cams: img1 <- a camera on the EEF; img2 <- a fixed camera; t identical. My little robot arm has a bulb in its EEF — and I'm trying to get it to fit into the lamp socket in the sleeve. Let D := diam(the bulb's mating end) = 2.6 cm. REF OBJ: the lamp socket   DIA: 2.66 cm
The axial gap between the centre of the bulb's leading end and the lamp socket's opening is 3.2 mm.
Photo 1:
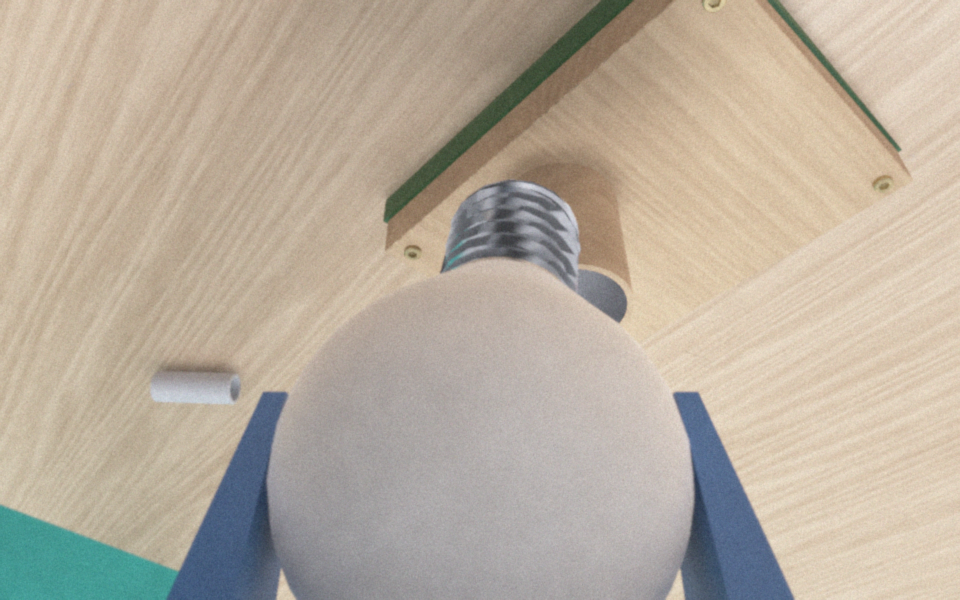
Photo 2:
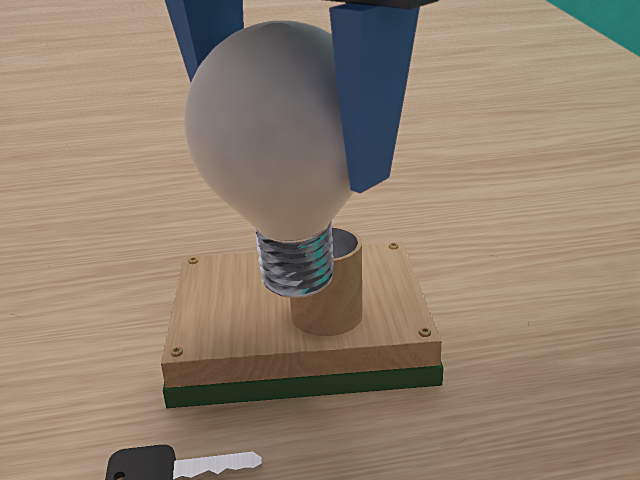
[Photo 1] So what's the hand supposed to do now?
Tilt the bulb's back end 6° to the right and 9° further from the camera, pivoting on its leading end. Move the bulb 10 mm to the right and 29 mm further from the camera. Then push it straight in.
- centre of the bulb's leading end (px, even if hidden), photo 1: (515, 231)
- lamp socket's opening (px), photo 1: (568, 309)
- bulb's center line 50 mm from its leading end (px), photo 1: (488, 424)
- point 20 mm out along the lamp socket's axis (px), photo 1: (575, 380)
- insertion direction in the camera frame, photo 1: [0.00, -0.75, 0.66]
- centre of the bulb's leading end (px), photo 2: (297, 274)
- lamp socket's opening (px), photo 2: (323, 242)
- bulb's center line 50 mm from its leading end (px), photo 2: (286, 152)
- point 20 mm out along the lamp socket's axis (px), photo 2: (321, 196)
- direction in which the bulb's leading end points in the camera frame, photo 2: [0.05, 0.78, 0.62]
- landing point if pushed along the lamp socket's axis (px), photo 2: (298, 282)
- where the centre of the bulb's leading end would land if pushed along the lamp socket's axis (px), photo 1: (515, 220)
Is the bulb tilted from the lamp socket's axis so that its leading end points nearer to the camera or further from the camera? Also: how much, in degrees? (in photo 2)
further, 10°
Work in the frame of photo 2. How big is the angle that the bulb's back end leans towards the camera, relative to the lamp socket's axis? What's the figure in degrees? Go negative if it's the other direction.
+10
